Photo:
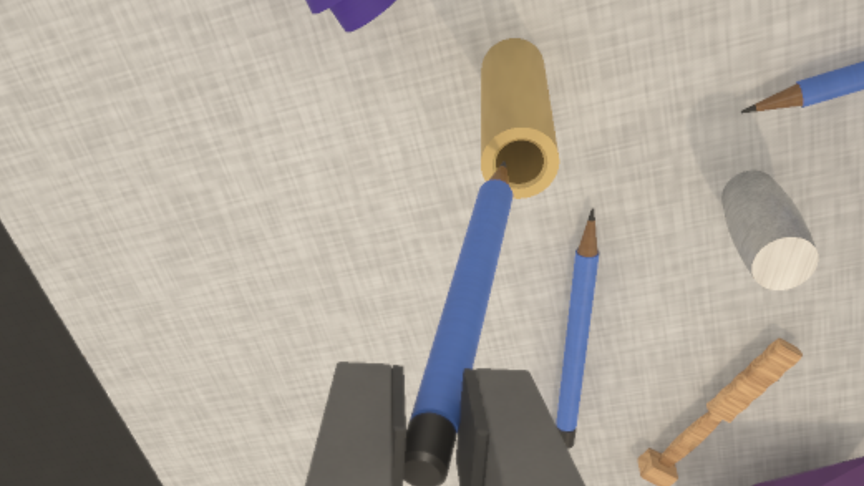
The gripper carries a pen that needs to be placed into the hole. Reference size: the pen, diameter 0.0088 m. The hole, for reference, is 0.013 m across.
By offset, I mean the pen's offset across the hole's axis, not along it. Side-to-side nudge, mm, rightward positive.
4 mm
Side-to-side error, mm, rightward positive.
-4 mm
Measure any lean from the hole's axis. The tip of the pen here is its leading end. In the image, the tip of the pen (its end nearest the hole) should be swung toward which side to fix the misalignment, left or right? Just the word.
left
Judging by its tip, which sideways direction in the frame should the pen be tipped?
Left
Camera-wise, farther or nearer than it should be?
Nearer
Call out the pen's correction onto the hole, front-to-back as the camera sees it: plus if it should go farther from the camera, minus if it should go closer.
+2 mm
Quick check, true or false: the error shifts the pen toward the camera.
True
